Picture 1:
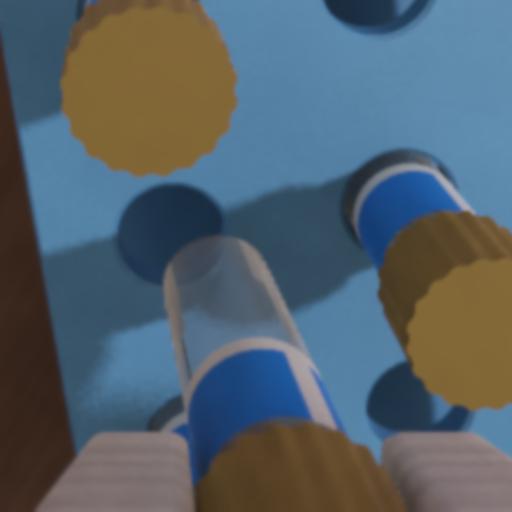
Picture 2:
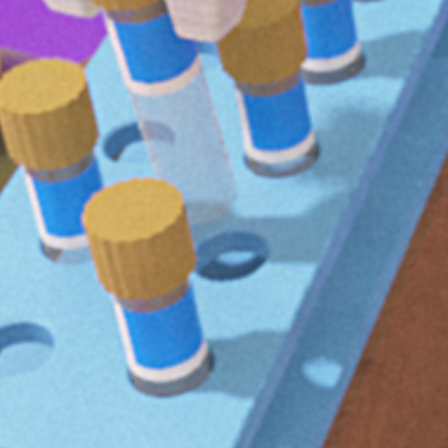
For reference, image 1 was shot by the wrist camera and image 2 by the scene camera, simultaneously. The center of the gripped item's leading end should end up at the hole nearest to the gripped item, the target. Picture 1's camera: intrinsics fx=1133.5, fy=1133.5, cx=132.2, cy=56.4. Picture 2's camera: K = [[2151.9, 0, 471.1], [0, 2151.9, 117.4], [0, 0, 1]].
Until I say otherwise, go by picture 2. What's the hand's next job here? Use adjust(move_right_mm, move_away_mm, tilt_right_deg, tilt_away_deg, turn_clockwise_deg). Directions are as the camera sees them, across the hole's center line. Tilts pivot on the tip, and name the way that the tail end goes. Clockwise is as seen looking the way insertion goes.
adjust(2.6, -4.2, 4, 3, 0)
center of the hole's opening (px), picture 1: [171, 238]
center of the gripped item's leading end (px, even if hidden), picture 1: [216, 284]
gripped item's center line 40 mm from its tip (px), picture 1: [276, 469]
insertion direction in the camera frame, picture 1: [-0.02, -0.24, 0.97]
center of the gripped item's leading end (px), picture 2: [202, 201]
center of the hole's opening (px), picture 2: [229, 254]
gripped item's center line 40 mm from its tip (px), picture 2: [146, 16]
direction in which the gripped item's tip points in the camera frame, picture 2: [0.14, 0.75, 0.64]
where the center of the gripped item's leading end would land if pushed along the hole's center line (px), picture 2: [211, 241]
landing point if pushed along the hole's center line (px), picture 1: [209, 252]
